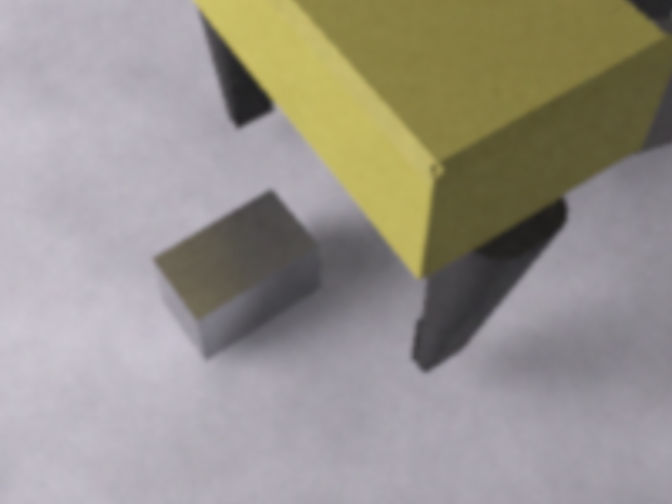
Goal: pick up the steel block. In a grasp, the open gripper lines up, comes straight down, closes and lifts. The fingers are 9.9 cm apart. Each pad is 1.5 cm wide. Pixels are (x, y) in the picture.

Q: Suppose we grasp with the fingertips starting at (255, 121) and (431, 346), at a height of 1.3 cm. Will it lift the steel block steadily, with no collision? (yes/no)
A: no
